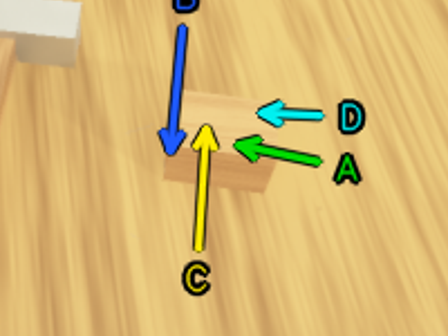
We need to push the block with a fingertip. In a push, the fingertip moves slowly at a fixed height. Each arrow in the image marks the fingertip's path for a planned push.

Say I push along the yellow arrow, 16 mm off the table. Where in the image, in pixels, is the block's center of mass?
(219, 141)

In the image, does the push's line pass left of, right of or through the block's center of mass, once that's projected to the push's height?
Left of it

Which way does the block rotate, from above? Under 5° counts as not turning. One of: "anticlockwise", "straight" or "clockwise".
clockwise
